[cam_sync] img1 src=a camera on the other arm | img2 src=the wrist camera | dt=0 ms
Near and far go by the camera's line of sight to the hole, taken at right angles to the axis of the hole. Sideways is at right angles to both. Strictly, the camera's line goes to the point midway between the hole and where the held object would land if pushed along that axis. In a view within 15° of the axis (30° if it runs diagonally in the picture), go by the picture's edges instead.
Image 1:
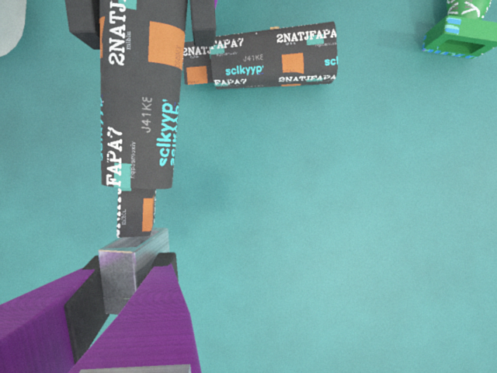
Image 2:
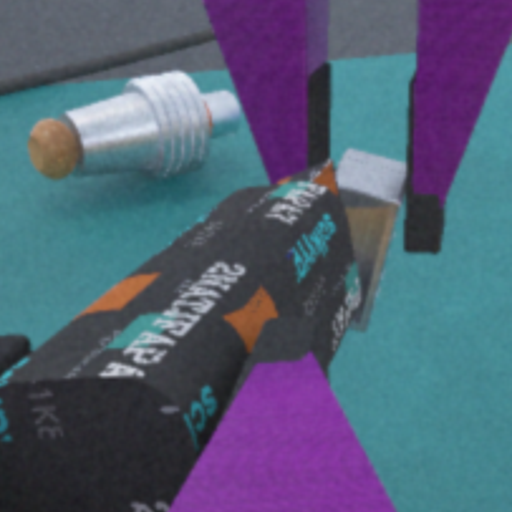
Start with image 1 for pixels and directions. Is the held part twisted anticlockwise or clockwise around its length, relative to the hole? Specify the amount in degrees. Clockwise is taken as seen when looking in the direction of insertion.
Anticlockwise, 23.0 degrees
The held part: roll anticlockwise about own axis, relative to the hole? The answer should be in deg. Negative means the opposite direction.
23.0
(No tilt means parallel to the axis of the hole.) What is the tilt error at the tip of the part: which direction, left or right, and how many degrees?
Left, 6.7°
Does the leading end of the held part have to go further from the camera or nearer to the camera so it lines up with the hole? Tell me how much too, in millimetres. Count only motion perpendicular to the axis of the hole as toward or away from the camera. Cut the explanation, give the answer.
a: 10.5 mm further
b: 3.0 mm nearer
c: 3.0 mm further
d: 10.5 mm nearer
a
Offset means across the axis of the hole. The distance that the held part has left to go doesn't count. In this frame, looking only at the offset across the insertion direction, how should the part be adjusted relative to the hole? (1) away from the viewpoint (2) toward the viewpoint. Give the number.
1
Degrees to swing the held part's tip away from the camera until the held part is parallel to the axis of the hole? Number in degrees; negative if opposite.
0.0
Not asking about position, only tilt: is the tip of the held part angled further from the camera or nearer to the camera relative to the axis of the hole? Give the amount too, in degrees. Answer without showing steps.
0.0 degrees
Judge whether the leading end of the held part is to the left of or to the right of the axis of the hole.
Right
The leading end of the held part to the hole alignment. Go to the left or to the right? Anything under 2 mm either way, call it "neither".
neither
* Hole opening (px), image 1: [136, 237]
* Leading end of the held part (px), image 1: [137, 228]
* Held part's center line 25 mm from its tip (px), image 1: [140, 156]
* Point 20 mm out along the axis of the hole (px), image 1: [131, 186]
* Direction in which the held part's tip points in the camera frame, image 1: [-0.09, 0.99, 0.14]
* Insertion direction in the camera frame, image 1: [0.02, 0.98, 0.18]
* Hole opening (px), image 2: [346, 260]
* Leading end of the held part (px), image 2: [318, 221]
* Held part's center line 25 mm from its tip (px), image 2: [272, 279]
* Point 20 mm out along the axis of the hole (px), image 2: [328, 304]
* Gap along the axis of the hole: 6.6 mm
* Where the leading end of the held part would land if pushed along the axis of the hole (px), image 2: [324, 209]
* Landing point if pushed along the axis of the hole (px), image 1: [139, 246]
